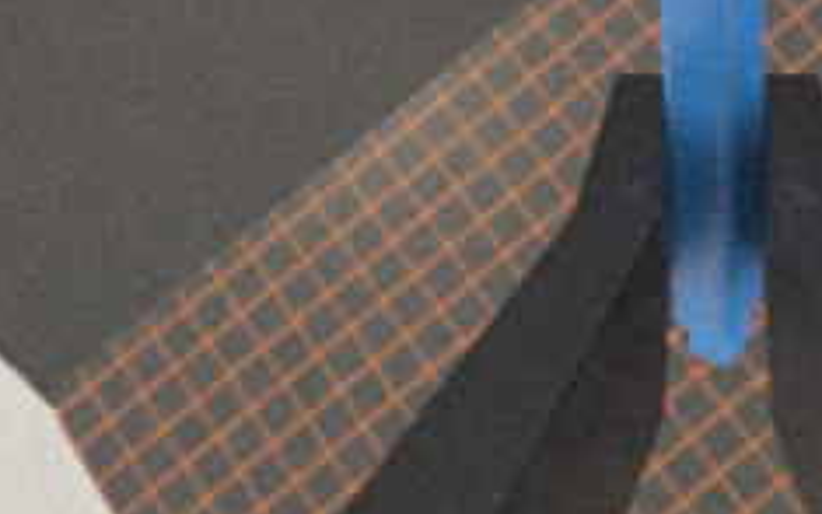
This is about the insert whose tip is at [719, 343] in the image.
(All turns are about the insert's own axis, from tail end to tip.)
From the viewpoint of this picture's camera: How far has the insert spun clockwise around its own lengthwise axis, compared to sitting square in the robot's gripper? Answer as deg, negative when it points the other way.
25
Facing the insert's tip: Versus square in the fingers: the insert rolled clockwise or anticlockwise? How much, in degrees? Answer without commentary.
Anticlockwise, 25°
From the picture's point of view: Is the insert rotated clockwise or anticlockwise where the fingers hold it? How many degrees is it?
Clockwise, 25°
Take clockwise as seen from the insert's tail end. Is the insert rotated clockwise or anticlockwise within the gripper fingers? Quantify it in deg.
Clockwise, 25°
